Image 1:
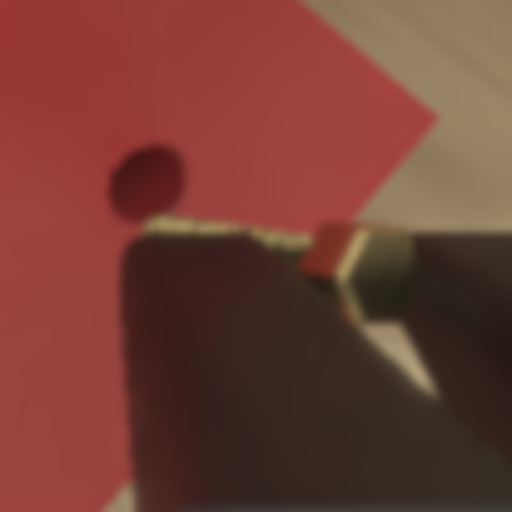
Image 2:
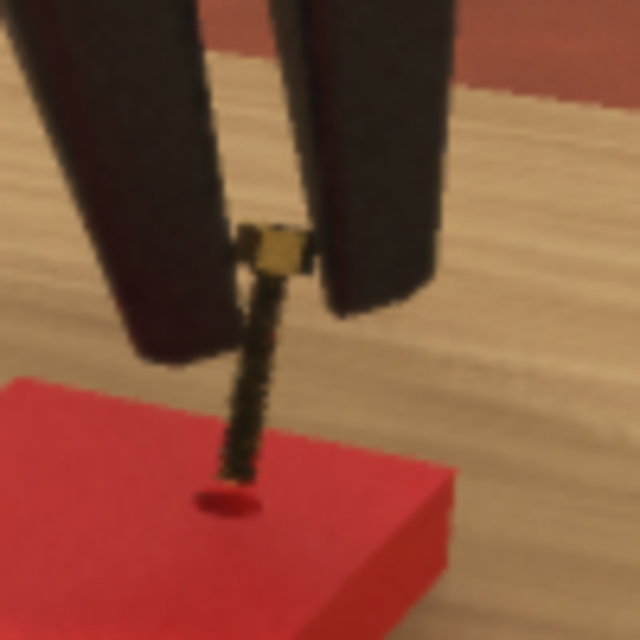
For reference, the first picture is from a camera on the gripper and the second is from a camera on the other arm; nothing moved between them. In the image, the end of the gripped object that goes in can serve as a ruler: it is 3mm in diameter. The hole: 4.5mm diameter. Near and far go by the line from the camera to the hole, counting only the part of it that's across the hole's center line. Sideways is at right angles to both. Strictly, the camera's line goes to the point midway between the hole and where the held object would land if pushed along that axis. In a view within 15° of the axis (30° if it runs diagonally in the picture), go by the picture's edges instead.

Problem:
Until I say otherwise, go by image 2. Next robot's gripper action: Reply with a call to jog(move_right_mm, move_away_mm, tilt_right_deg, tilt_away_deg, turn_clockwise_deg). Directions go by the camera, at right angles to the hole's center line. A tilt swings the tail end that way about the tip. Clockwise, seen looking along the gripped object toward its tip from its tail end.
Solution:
jog(-0.3, 2.2, -7, -19, 0)
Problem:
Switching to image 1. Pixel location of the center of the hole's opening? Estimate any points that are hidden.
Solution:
(149, 187)
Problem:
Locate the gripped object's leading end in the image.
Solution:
(160, 242)
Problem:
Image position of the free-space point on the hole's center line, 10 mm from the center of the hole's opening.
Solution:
(238, 259)
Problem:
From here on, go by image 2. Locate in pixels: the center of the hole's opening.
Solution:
(229, 501)
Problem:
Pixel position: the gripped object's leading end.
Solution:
(234, 482)
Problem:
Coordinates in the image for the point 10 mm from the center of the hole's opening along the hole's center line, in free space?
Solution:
(236, 359)
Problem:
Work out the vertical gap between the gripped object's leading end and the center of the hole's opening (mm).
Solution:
2.4
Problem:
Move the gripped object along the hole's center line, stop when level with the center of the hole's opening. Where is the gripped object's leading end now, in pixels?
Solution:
(233, 515)
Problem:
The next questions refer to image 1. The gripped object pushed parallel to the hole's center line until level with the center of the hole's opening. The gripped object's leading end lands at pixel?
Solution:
(140, 225)
